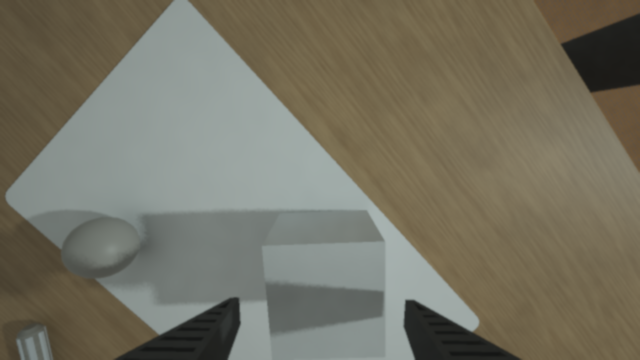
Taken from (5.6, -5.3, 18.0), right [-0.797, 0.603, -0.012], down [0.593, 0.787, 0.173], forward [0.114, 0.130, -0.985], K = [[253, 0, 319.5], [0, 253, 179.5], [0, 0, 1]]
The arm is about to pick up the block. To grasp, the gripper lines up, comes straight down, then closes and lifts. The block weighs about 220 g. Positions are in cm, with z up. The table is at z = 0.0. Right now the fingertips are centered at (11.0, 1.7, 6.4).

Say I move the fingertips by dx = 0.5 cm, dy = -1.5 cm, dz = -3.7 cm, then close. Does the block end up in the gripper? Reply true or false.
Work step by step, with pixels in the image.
Open fingertips: (238, 260) and (366, 261)
Their height above the table: 2.7 cm
Way in: a finger hits the block at (376, 275).
Answer: false

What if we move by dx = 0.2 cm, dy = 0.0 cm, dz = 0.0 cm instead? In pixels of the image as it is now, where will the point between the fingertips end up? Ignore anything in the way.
(318, 314)

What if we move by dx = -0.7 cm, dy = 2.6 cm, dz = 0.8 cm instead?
(365, 352)

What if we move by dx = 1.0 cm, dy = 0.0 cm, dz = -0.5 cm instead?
(306, 315)

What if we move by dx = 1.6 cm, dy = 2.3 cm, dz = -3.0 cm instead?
(324, 319)

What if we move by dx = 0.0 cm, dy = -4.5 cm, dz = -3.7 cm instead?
(279, 221)

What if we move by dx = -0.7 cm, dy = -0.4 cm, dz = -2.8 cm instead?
(327, 270)

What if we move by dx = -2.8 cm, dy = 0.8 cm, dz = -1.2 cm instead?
(371, 279)
